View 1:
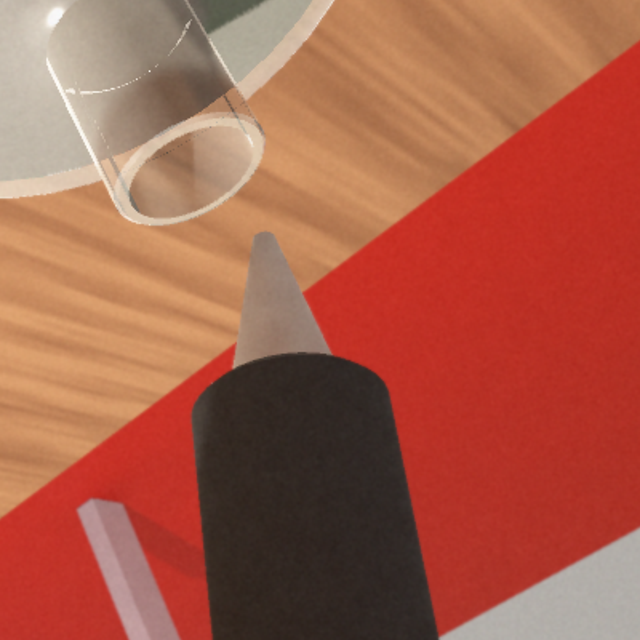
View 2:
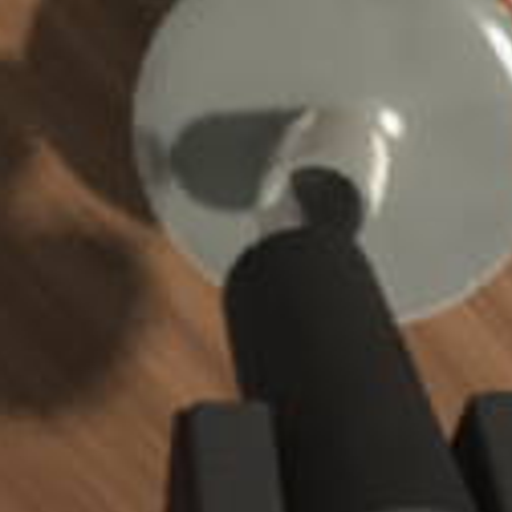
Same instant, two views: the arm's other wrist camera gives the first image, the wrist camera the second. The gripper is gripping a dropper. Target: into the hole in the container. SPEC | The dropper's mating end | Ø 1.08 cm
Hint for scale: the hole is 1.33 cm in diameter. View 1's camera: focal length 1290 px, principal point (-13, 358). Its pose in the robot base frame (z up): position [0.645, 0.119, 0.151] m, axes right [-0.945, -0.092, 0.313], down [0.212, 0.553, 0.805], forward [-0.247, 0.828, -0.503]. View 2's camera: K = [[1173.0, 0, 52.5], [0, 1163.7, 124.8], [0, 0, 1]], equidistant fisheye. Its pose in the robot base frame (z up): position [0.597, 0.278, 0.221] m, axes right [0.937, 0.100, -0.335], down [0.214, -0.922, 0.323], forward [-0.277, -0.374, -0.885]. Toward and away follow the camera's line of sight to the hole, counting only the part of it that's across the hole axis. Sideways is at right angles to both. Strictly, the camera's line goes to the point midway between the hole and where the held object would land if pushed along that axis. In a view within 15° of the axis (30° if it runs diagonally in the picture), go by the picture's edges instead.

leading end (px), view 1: (263, 238)
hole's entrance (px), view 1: (191, 174)
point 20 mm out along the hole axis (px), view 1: (276, 334)
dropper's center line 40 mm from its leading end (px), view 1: (319, 616)
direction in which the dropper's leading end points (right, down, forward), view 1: [0.01, -0.82, 0.57]
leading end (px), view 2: (271, 211)
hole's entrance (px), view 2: (315, 212)
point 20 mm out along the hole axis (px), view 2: (291, 278)
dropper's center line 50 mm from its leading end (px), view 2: (351, 464)
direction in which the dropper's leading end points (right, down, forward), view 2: [0.01, -0.40, 0.92]
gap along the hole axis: 8 mm
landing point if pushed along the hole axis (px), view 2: (281, 188)
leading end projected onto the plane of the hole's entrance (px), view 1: (231, 180)

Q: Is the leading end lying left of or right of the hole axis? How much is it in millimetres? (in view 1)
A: right, 3 mm

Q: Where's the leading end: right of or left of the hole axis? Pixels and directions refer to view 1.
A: right

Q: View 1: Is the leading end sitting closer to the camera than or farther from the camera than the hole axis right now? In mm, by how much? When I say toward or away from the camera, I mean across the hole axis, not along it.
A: farther, 5 mm

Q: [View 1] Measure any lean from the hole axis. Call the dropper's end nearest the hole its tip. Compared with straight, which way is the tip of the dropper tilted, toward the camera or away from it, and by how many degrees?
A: Away from the camera, 11°

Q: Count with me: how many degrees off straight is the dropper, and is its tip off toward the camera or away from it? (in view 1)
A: 11 degrees, away from the camera.
